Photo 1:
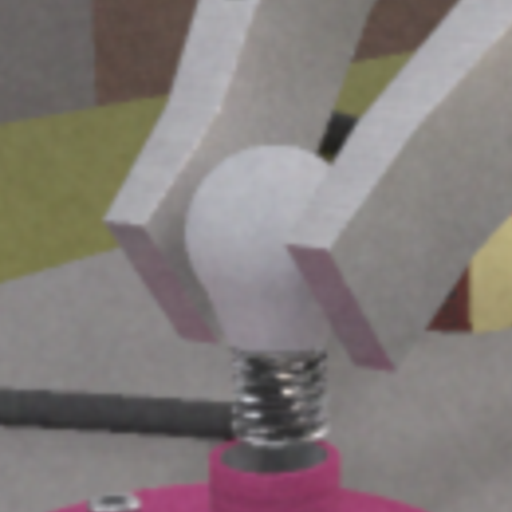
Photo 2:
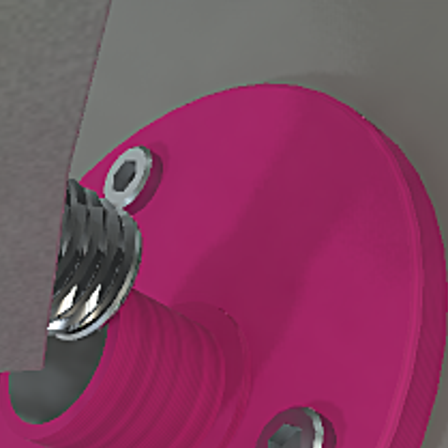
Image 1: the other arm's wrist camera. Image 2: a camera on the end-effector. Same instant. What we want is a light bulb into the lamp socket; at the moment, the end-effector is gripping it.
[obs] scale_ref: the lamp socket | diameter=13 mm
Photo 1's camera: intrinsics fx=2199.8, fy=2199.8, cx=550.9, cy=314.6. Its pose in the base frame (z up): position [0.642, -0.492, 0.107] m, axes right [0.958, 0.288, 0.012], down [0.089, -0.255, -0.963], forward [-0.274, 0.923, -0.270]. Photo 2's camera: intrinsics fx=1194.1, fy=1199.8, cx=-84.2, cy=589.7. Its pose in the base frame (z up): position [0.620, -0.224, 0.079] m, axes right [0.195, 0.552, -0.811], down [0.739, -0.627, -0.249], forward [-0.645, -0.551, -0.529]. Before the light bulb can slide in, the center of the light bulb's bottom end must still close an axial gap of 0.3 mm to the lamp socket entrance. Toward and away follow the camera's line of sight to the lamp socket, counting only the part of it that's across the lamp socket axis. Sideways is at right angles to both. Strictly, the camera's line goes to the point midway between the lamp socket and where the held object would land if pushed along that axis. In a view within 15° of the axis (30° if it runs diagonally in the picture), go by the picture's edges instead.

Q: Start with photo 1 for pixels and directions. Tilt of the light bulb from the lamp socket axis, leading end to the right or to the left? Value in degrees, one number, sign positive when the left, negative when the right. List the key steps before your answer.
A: Leading end at (281, 434)
30 mm back along its center line: (273, 195)
If it were straight, that would be at (276, 196)
The difference has a component of 2.7 px to the left
At about 8.42 px/mm, that's 2.7 / 8.42 = 0.3 mm
Its back end leans asin(0.3 / 30) = 1° that way, so its leading end points to the right
Answer: -1

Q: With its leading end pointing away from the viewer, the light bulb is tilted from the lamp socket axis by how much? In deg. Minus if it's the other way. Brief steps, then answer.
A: If it were straight, the light bulb would be seen about 71° from end-on
It's seen about 73° from end-on
Its back end leans 73 - 71 = 2° away from the viewer, so its leading end points toward the viewer
Answer: -2

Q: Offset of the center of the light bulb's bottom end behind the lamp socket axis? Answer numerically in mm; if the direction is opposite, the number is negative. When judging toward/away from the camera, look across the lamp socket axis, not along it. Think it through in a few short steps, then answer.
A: Photo 1: leading end at (281, 434), lamp socket at (274, 455)
Photo 2: leading end at (96, 279), lamp socket at (55, 353)
Let g be the gap along the axis, d the offset away from photo 1's camera, and s the offset to the right in photo 1
s ≈ 0.9 mm
In photo 1 it looks 2.6 mm out along the axis: 0.94 g + 0.33 d = 2.6
In photo 2 it looks -7.0 mm across the axis (down is positive): -1.0 d + 0.02 s = -7.0
Solving: g = 0.3 mm, d = 7.0 mm
Answer: 7.0

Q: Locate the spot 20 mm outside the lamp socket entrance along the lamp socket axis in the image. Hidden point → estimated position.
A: (270, 294)

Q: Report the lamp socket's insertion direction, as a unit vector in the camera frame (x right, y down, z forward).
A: [-0.01, 0.96, 0.27]

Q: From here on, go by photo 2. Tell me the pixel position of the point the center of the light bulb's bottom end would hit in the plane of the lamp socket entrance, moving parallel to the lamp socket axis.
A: (98, 280)

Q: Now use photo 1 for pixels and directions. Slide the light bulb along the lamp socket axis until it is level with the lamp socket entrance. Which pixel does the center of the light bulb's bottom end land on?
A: (281, 436)
